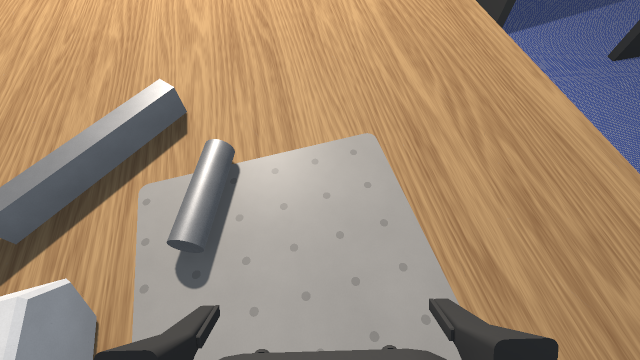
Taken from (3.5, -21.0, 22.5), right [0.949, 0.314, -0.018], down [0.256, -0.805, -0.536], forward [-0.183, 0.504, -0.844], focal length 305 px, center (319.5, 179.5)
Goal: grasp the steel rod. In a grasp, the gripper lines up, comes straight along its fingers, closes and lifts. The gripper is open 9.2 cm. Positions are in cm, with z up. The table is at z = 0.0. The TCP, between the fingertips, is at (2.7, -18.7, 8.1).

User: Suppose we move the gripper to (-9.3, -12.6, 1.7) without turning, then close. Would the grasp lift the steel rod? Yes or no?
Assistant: Yes

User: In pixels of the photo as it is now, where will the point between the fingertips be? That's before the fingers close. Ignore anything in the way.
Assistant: (204, 193)

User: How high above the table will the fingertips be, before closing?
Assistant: 1.7 cm
